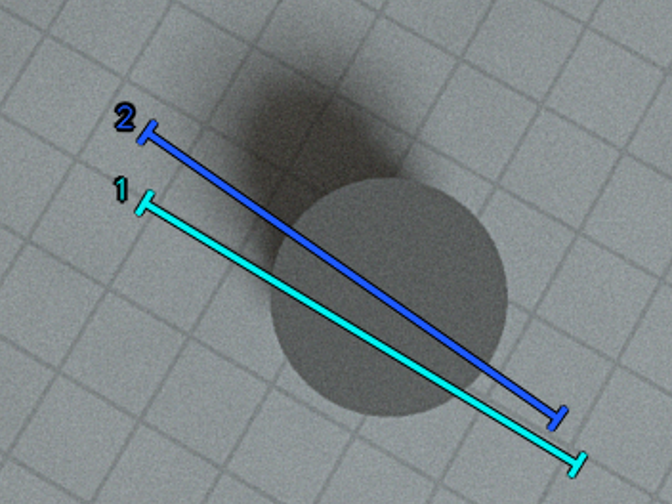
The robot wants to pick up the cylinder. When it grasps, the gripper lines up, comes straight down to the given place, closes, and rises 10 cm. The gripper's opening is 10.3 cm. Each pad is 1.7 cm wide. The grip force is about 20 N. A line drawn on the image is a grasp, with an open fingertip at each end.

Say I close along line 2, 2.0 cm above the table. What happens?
It's held firmly, and lifts cleanly.
